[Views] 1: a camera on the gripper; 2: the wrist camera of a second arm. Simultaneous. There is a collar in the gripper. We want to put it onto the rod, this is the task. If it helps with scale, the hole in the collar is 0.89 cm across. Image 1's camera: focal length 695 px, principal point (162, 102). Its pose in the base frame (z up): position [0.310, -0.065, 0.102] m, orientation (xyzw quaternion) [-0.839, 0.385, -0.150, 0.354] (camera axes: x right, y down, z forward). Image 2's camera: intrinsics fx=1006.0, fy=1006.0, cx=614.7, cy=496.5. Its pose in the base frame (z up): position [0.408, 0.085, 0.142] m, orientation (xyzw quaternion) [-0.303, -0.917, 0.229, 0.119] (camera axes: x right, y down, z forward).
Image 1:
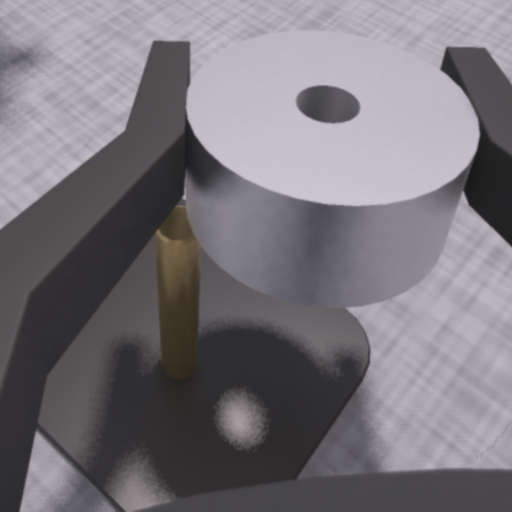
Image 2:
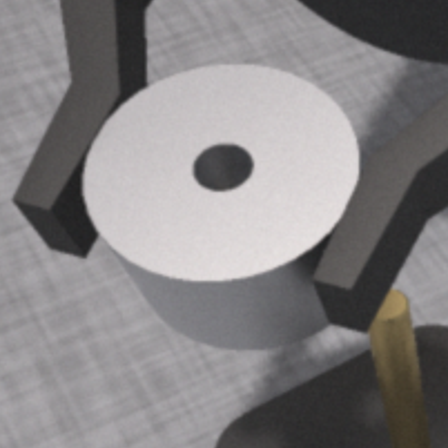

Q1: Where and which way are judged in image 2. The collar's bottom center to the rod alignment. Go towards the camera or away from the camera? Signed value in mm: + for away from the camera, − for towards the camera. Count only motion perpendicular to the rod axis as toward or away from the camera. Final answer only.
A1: -11.4
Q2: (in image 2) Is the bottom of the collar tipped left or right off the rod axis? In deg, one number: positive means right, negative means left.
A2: 4.1
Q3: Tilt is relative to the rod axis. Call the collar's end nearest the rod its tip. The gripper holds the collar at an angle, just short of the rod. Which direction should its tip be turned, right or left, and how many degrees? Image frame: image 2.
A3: Left, 4.1 degrees
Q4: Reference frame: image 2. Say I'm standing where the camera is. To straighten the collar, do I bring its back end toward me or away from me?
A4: Away
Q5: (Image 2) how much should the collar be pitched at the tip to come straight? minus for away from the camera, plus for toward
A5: +6.8°
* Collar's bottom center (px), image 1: (312, 203)
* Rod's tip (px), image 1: (178, 223)
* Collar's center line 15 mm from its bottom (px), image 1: (323, 129)
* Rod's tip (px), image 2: (385, 303)
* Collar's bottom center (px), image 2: (260, 247)
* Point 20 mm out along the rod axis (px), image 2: (370, 217)
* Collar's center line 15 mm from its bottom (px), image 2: (232, 187)
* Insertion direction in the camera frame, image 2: [-0.08, 0.49, 0.87]
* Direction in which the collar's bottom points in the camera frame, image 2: [-0.05, 0.37, 0.93]
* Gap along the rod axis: 6.5 mm
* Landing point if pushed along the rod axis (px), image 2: (268, 273)
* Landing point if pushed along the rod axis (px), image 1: (307, 227)
